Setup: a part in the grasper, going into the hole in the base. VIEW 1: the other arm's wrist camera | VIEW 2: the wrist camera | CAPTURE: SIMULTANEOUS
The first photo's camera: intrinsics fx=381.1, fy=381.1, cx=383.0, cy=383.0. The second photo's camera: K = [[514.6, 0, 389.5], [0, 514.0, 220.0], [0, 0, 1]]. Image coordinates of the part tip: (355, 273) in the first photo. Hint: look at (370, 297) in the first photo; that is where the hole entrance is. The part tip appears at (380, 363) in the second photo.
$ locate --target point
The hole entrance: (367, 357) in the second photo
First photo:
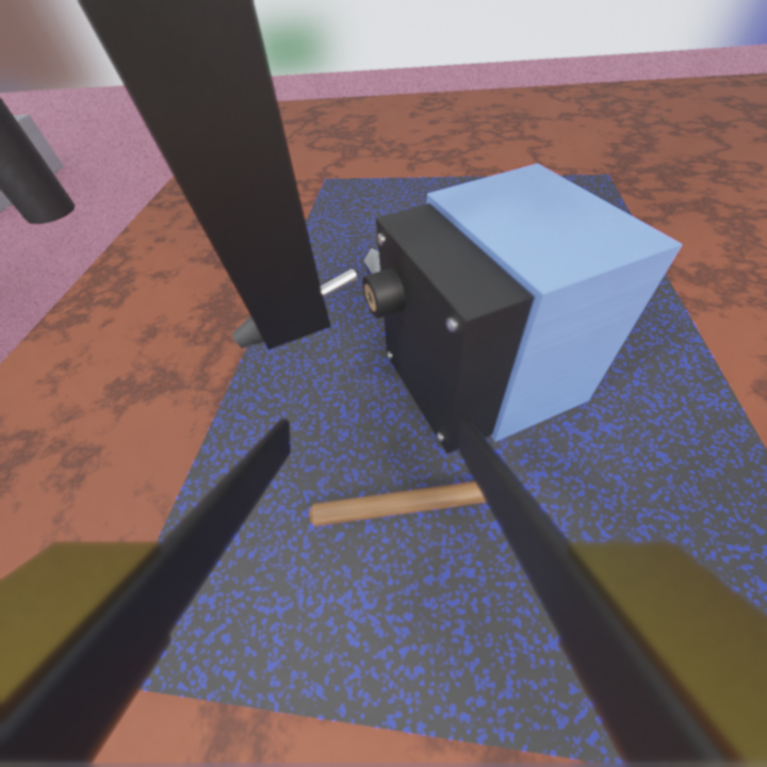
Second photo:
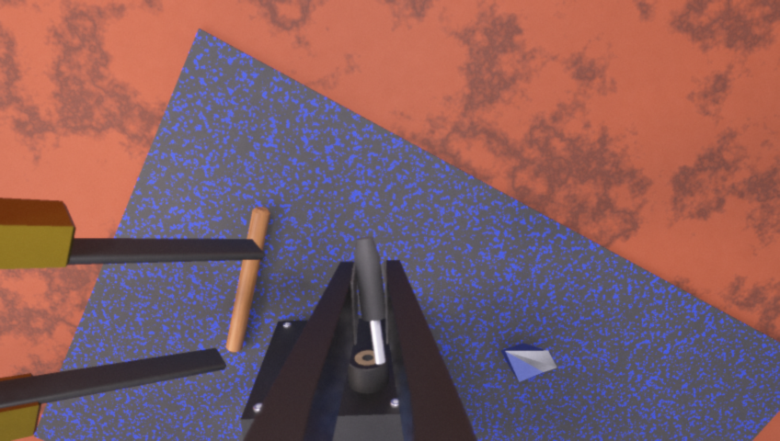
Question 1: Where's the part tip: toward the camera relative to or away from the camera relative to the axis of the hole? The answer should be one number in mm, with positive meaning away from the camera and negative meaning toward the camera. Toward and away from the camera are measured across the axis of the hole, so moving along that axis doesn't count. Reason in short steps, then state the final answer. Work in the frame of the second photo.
The second photo: tip at (380, 363), hole at (367, 357)
The first photo: tip at (355, 273), hole at (370, 297)
Let g be the gap along the axis, d the offset away from the second photo's camera, and s the offset to the right in the second photo
s ≈ 4.8 mm
In the second photo it looks -2.2 mm out along the axis: 0.84 g + 0.54 d - 0.01 s = -2.2
In the first photo it looks -9.7 mm across the axis (down is positive): 0.79 d - 0.61 s = -9.7
Solving: g = 2.9 mm, d = -8.6 mm
Answer: -8.6

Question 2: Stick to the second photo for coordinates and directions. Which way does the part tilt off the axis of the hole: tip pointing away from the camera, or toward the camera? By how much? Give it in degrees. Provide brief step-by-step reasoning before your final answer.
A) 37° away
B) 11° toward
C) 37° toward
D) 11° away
If it were straight, the part would be seen about 57° from end-on
It's seen about 68° from end-on
Its rear end leans 68 - 57 = 11° away from the camera, so its tip points toward the camera
Answer: B

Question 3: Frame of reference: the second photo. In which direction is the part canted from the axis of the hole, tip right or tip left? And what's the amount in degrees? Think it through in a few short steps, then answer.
Tip at (380, 363)
30 mm back along its center line: (370, 285)
If it were straight, that would be at (377, 290)
The difference has a component of 6.9 px left
At about 2.75 px/mm, that's 6.9 / 2.75 = 2.5 mm
Its rear end leans asin(2.5 / 30) = 5° that way, so its tip points right
Answer: right, 5°
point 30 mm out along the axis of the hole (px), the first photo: (291, 323)
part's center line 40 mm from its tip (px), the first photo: (257, 329)
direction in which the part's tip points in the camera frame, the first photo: [0.85, -0.52, 0.11]
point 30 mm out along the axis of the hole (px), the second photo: (364, 288)
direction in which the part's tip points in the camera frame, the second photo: [0.12, 0.99, 0.12]
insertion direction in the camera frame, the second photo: [0.03, 0.95, 0.31]
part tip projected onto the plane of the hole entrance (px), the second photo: (380, 369)
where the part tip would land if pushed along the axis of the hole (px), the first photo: (362, 271)
